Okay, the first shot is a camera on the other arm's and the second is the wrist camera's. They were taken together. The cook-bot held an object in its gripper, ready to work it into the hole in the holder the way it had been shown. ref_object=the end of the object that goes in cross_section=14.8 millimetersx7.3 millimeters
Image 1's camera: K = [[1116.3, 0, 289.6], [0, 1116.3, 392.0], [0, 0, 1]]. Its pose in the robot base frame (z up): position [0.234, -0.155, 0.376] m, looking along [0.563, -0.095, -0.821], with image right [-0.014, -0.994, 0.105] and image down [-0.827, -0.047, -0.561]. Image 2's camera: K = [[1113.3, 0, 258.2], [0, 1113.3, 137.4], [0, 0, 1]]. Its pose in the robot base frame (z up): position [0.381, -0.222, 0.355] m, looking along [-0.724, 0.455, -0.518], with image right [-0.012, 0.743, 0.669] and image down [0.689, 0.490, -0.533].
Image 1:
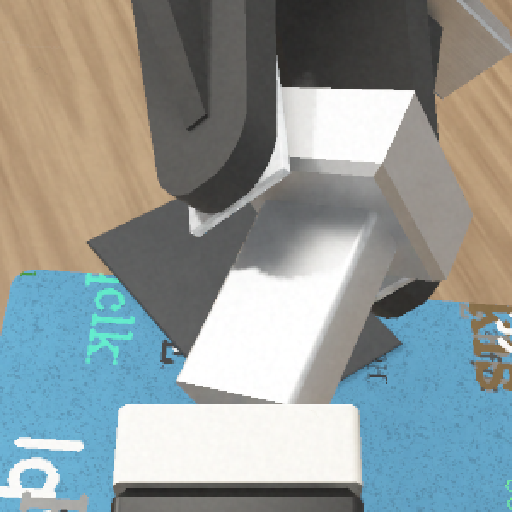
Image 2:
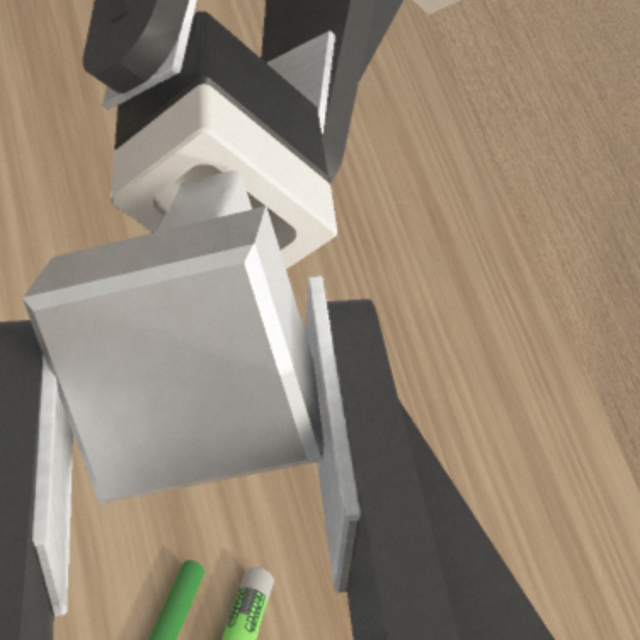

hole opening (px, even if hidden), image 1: [241, 438]
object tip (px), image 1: [244, 408]
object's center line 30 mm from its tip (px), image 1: [352, 174]
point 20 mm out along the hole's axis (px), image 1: [244, 276]
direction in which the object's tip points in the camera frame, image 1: [-0.39, 0.86, -0.32]
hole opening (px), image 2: [226, 218]
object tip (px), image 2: [227, 235]
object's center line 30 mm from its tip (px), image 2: [179, 362]
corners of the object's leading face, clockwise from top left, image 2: [177, 183], [239, 168], [276, 287], [216, 300]
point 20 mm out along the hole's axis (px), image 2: [232, 354]
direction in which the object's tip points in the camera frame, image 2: [0.11, -0.29, 0.95]
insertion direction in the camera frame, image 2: [-0.05, -0.63, 0.77]
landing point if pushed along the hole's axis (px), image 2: [226, 215]
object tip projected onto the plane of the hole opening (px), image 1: [244, 437]
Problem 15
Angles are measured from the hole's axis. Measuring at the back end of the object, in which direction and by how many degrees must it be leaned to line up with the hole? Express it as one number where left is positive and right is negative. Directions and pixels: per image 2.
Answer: -9.0°
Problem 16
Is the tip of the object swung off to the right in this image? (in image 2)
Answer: Yes.
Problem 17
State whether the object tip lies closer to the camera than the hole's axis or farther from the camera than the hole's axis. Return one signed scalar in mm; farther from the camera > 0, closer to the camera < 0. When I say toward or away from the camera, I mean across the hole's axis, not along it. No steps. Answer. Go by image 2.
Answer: -0.5
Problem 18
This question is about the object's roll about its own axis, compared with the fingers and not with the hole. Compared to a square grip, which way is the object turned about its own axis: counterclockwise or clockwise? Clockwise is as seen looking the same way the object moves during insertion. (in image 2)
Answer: counterclockwise
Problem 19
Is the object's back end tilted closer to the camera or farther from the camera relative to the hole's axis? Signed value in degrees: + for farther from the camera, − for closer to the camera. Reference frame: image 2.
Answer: -22.9
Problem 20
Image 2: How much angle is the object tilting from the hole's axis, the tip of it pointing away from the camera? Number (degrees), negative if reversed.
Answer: 22.9
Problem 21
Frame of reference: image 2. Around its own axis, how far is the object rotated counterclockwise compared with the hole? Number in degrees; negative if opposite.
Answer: -25.3
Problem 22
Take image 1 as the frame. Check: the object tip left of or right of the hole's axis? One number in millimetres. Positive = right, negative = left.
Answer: 0.3
